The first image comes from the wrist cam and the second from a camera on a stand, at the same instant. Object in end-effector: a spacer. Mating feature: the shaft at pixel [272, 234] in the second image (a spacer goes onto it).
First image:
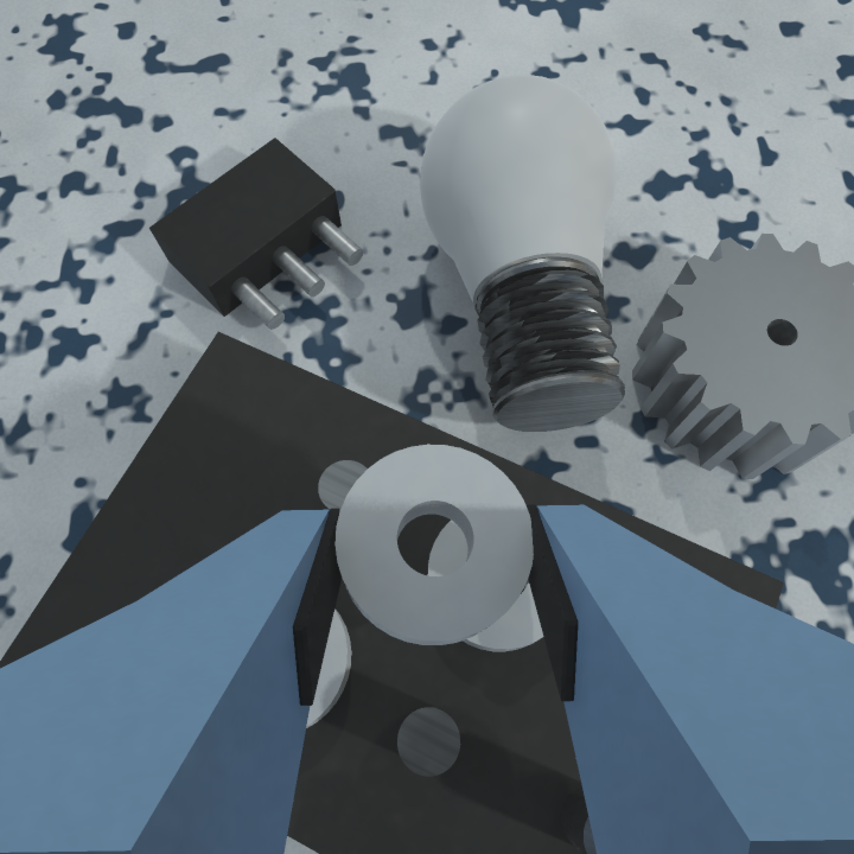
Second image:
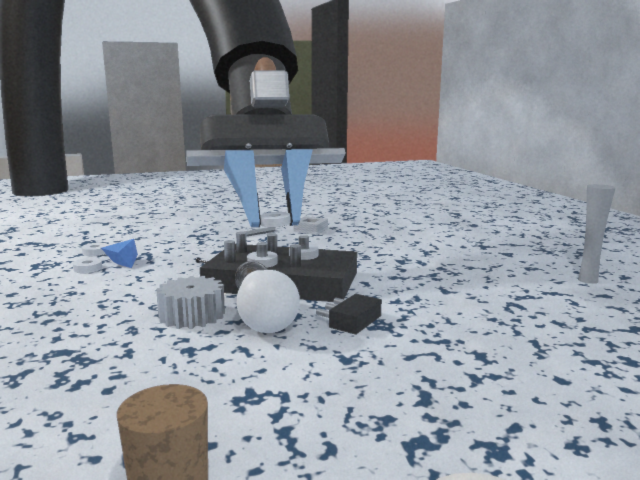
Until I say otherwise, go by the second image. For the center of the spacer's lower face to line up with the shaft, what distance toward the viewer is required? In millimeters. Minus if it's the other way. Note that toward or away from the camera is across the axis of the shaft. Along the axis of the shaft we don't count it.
-23.7
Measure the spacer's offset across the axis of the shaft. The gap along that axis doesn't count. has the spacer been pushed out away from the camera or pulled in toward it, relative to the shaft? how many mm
pulled in toward the camera, 23.7 mm
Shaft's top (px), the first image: (428, 741)
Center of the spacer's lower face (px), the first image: (432, 549)
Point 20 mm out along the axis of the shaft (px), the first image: (429, 751)
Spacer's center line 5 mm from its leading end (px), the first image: (434, 540)
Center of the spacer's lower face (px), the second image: (275, 223)
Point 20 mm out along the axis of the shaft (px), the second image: (271, 211)
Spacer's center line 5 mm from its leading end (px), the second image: (275, 217)
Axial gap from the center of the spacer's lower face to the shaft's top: 15.8 mm
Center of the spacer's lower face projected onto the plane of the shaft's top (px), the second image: (275, 242)
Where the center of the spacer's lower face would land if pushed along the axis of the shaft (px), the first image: (431, 569)
